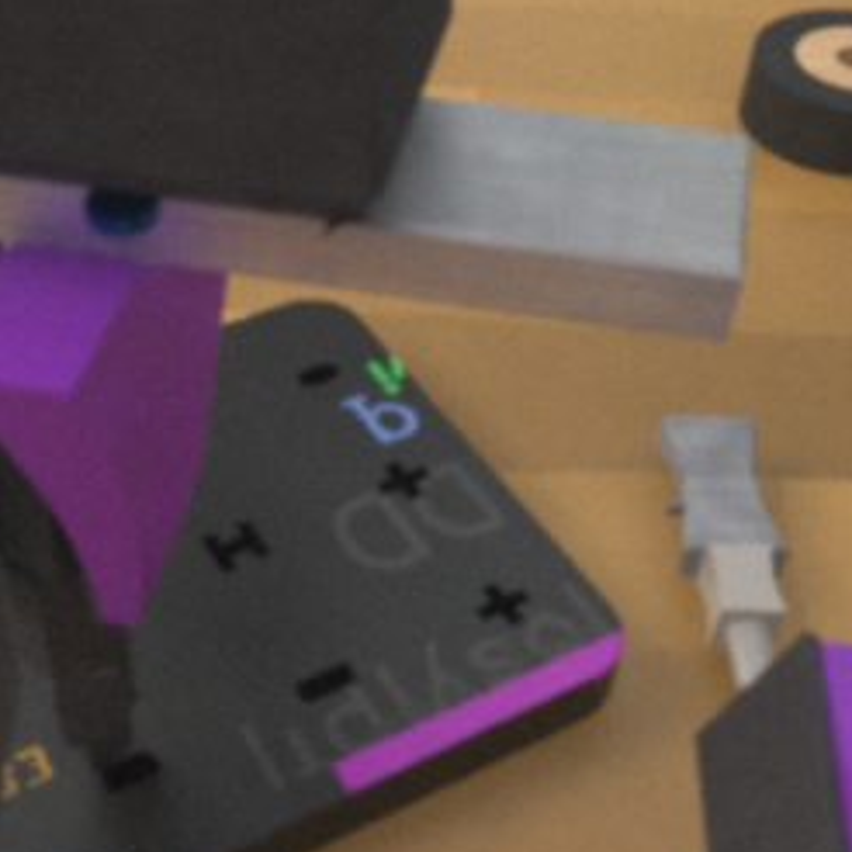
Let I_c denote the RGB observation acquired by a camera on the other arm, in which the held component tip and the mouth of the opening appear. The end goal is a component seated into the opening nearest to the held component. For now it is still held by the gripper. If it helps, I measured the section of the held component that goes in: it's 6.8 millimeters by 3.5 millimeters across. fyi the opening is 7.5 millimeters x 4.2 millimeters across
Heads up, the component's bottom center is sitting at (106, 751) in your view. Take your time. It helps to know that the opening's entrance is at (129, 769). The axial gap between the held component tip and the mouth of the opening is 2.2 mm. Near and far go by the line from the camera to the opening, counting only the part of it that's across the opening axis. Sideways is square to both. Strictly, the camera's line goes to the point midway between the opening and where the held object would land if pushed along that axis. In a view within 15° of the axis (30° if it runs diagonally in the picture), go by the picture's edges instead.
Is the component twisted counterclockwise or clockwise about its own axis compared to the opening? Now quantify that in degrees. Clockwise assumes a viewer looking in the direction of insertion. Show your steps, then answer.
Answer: Across its bottom, its midline runs from (86, 768) to (125, 735)
Matched to the opening, that would run from (81, 761) to (131, 742)
So it's rolled about 23° counterclockwise
So: 23° counterclockwise
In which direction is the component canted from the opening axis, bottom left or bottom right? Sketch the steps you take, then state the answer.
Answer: Bottom at (106, 751)
30 mm back along its center line: (78, 592)
If it were straight, that would be at (61, 599)
The difference has a component of 18.7 px right
At about 9.53 px/mm, that's 18.7 / 9.53 = 2.0 mm
Its back end leans asin(2.0 / 30) = 4° that way, so its bottom points left
So: Left
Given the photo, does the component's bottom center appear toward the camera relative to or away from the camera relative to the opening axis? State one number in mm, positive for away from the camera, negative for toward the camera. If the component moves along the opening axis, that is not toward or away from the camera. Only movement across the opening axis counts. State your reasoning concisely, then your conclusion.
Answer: Bottom at (106, 751), opening at (129, 769)
Gap along the axis ≈ 2.2 mm
Pushed straight in, it lands at (109, 761)
Its miss has a component of 13.9 px away from the camera
Scale that way ≈ 6.52 px/mm
Offset = 13.9 / 6.52 = 2.1 mm
So: 2.1
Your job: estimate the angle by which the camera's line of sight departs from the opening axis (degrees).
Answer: 34
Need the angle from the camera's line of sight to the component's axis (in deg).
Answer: 36
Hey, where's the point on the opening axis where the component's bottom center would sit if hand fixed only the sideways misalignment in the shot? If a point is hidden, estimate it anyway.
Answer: (126, 760)
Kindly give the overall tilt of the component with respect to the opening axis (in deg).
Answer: 4
